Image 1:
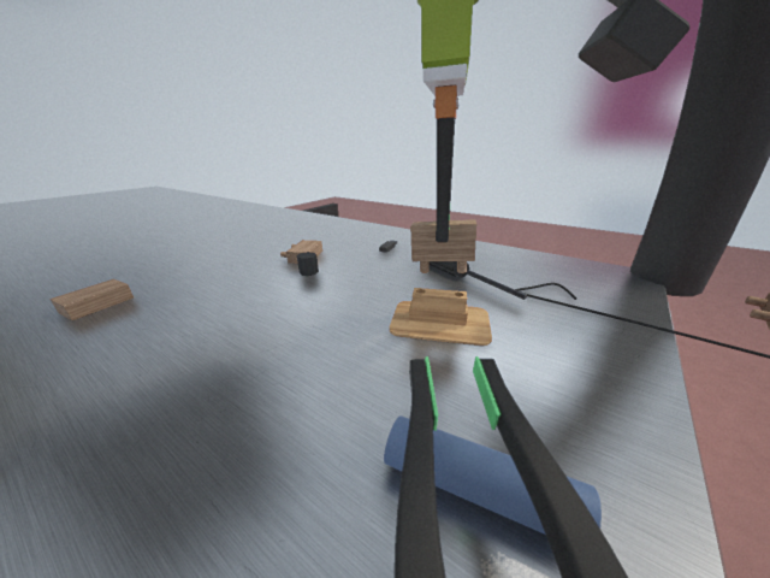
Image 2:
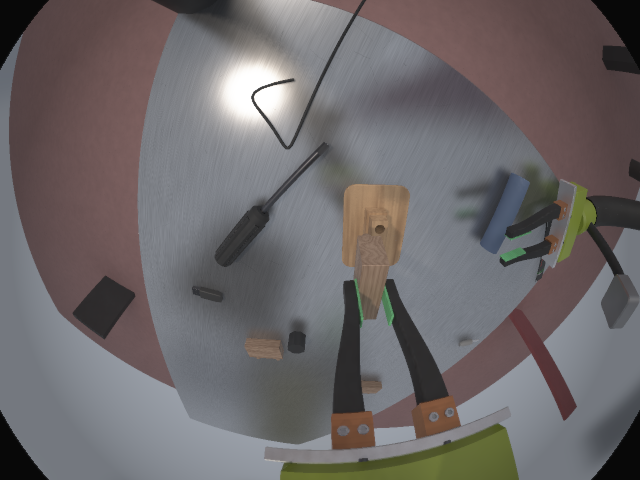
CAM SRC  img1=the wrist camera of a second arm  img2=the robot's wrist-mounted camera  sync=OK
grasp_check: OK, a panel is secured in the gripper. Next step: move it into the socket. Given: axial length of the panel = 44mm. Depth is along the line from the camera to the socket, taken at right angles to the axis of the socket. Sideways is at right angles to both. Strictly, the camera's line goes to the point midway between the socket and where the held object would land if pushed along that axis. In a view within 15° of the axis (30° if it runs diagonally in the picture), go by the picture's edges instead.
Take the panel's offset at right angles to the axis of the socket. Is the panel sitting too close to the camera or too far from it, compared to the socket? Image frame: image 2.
Too close

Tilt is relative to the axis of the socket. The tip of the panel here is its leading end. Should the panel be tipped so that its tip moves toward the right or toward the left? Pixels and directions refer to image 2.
Its tip should move toward the left.

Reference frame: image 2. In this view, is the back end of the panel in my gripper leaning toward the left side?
Yes
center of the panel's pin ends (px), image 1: (443, 271)
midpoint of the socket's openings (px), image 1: (439, 292)
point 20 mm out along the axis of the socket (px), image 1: (441, 271)
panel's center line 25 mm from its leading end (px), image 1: (443, 244)
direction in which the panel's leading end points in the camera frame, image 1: [0.08, 0.90, 0.44]
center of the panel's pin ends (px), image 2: (363, 254)
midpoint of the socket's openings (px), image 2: (377, 246)
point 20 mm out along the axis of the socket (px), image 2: (382, 259)
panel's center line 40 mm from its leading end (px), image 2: (369, 292)
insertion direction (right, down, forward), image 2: [0.02, -0.50, 0.87]
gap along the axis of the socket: 14.0 mm
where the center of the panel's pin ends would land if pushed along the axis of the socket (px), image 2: (361, 245)
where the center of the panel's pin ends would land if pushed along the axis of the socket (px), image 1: (441, 285)
